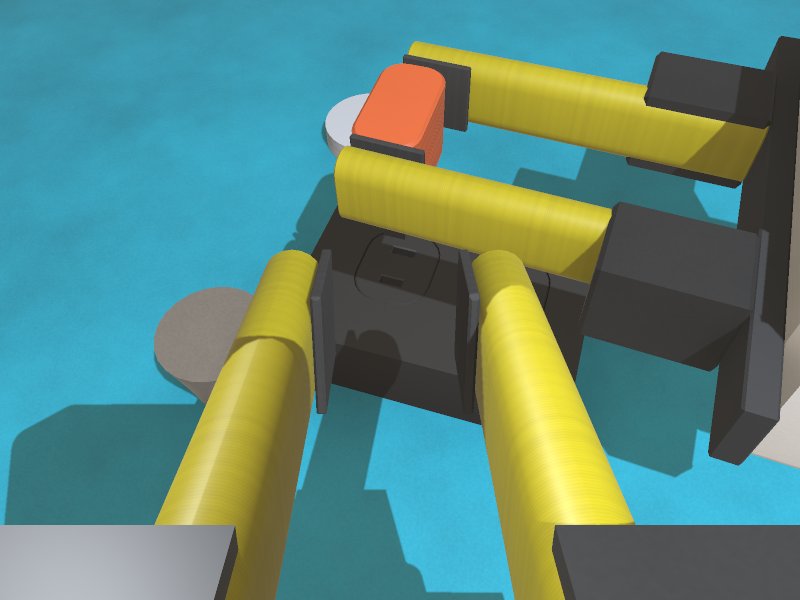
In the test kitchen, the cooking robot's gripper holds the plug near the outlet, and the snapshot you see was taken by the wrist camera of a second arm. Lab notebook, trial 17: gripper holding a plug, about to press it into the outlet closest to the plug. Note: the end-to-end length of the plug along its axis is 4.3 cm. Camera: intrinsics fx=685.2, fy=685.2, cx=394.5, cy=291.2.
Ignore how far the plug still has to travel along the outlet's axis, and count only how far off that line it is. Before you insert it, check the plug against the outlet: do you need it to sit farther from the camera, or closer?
Farther
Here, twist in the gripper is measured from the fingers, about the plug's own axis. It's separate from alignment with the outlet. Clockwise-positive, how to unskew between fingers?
+4°
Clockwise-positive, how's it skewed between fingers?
-4°
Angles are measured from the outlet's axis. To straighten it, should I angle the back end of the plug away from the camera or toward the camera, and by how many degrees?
Away from the camera, 2 degrees
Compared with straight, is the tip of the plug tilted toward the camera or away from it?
The tip is tilted 2° away from the camera.
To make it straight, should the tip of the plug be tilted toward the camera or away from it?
The tip should be tilted 2° toward the camera.
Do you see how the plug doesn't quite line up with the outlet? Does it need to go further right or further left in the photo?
It needs to go further left.
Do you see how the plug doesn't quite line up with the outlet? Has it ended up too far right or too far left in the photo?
It's ended up too far right.
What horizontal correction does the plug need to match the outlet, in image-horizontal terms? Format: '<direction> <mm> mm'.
left 2.0 mm
